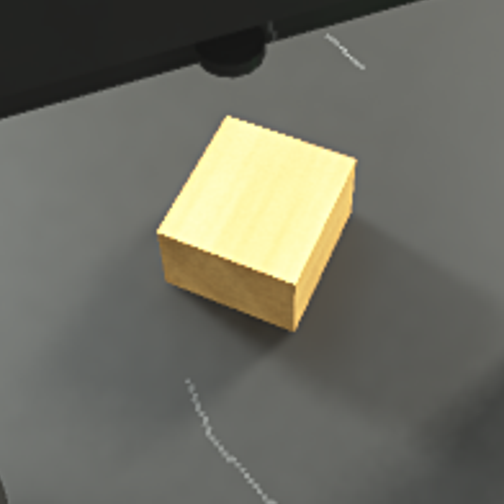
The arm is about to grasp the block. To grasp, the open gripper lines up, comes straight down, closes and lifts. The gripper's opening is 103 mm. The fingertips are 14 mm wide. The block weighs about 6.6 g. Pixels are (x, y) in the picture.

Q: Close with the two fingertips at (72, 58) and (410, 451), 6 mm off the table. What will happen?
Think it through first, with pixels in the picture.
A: Way in: clear.
The fingers overlap it by 10 mm from their tips.
Width at the pads: 31 mm
Once gripped, the pads press on it about 5° from head-on.
Weight: about 6.6 g
Center of mass: (259, 221), 6 mm horizontally from the middle of where it's gripped
The pads can hold that.
Answer: It's held firmly, and lifts cleanly.
